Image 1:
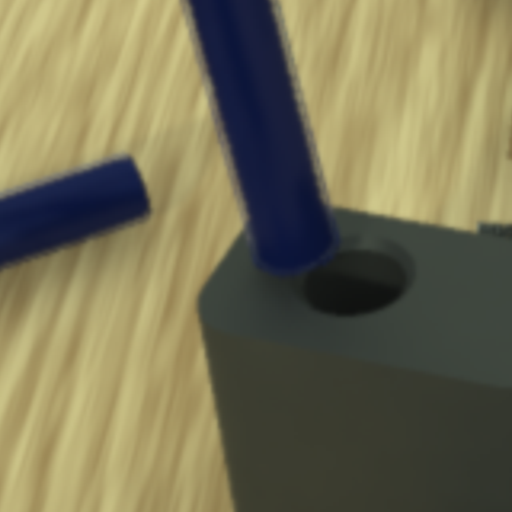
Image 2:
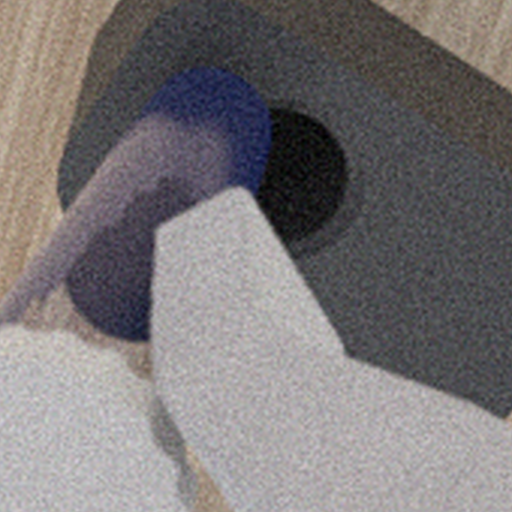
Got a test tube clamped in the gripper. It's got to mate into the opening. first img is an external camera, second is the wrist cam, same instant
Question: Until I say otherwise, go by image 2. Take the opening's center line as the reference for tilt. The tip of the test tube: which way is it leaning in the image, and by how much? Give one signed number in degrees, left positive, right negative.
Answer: -5°
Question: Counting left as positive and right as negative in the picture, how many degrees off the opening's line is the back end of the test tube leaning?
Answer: 5°
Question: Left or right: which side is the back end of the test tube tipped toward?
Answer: Left
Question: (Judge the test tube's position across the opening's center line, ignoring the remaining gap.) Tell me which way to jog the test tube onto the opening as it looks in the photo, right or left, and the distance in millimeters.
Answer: Right, 8.5 millimeters
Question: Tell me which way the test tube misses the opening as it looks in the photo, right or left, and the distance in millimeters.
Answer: Left, 8.5 millimeters
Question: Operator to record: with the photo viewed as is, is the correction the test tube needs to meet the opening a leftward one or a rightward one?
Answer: Rightward
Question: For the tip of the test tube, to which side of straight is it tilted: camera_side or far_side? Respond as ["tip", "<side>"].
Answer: ["tip", "far_side"]
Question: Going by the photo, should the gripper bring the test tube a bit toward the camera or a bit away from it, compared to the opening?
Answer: A bit away from the camera, 8.0 mm.
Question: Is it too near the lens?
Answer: Yes
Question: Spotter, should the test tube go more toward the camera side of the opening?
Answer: No
